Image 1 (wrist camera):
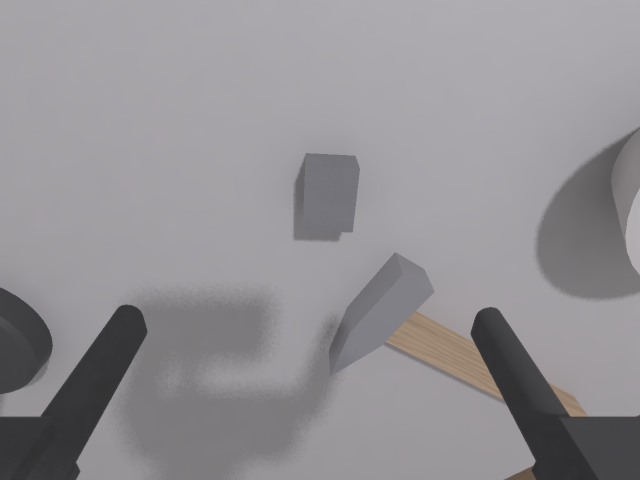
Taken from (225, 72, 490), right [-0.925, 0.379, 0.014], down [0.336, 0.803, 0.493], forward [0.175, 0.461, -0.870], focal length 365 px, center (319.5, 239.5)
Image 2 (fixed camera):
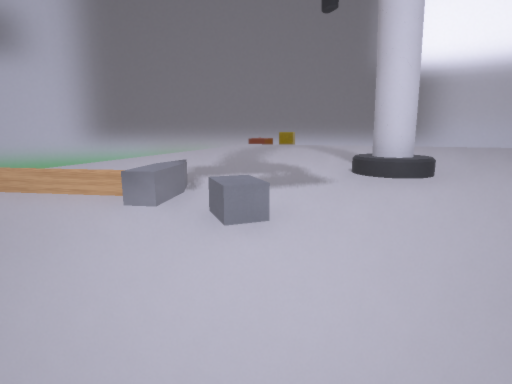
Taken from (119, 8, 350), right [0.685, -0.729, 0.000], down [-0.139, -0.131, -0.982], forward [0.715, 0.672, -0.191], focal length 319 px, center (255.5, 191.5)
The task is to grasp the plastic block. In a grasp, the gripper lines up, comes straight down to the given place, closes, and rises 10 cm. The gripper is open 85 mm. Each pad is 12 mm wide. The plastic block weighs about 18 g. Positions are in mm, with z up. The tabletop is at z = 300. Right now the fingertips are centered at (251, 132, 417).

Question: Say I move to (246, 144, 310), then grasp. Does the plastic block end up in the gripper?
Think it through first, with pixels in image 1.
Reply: Open fingertips: (249, 193) and (409, 195)
Their height above the table: 10 mm
Way in: clear.
The fingers overlap it by 11 mm from their tips.
Width at the pads: 25 mm
Once gripped, the pads press on it head-on.
Weight: about 18 g
Center of mass: (329, 192), 1 mm horizontally from the middle of where it's gripped
The pads can hold that.
Answer: Yes

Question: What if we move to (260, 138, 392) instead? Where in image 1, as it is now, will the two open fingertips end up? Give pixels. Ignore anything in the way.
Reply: (166, 288) and (421, 290)

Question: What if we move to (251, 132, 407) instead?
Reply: (160, 296) and (458, 298)

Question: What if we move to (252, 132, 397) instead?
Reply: (171, 275) and (444, 277)

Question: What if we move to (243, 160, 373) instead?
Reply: (250, 286) and (463, 288)
